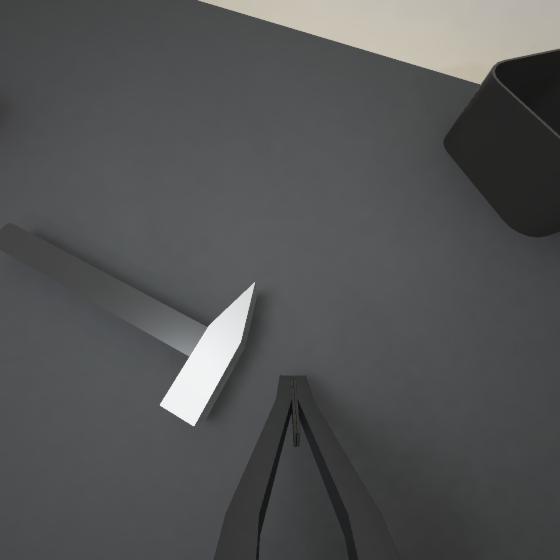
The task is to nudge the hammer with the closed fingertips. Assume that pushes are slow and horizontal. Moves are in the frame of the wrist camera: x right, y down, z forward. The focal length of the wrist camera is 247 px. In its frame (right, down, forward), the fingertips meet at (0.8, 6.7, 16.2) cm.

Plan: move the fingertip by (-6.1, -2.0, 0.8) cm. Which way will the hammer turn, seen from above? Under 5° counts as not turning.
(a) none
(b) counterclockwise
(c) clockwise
a

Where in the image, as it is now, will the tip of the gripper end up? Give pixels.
(202, 348)

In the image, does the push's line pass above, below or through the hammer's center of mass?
Through it
